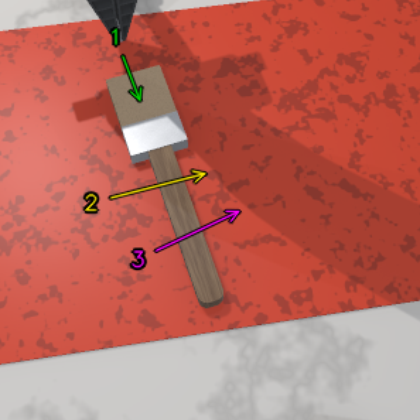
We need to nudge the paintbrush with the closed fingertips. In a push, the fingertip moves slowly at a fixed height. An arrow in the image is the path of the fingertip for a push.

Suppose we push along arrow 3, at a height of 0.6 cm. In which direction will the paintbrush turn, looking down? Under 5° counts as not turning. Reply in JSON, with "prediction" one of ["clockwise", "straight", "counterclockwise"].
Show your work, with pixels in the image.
The push goes from (155, 250) to (238, 211).
In the image, it goes mostly right.
The center of mass is at (162, 159).
The push's line passes below the center of mass.
Pushing right, below the center of mass, turns it counterclockwise.
Answer: {"prediction": "counterclockwise"}
